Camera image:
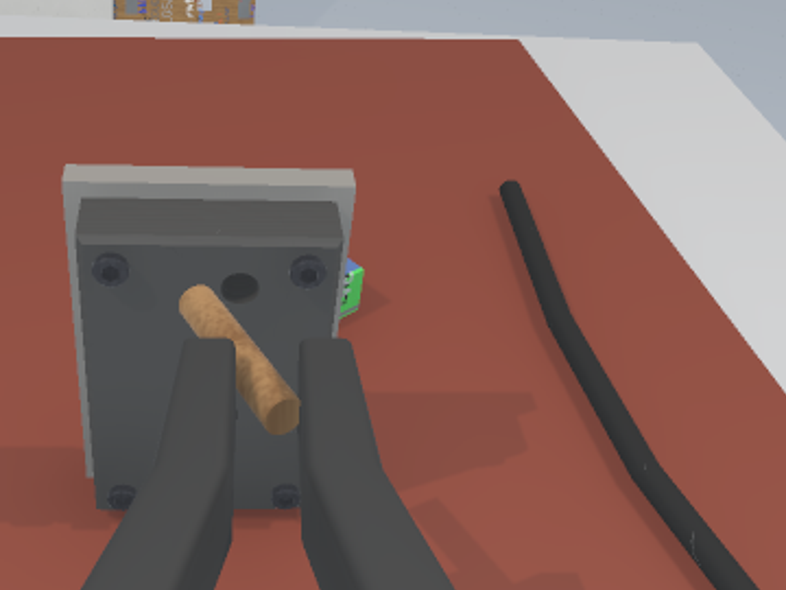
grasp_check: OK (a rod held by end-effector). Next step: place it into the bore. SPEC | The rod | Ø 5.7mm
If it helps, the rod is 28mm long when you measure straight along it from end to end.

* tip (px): (196, 301)
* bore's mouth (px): (240, 288)
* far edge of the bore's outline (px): (240, 304)
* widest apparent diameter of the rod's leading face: 39 px
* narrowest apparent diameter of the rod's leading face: 29 px
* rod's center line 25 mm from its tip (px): (272, 401)
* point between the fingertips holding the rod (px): (266, 382)
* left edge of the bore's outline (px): (220, 289)
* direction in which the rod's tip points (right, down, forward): [-0.45, -0.49, 0.74]
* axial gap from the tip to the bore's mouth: 12.5 mm
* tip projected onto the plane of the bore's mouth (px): (196, 252)

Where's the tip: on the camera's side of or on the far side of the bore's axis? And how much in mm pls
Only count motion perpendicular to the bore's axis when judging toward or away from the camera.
camera's side, 7.5 mm

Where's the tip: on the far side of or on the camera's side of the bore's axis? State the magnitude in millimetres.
camera's side, 7.5 mm

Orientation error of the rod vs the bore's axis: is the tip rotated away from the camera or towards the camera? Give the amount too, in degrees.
away, 4.0°

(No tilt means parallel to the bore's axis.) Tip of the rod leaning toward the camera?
No

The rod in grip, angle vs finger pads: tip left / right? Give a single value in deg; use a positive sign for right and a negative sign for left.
-26.5

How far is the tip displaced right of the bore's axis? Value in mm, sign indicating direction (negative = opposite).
-6.8

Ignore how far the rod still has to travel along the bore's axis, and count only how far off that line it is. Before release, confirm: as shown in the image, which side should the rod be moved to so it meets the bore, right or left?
Right

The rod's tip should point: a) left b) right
b

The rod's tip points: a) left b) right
a
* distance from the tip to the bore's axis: 10.2 mm
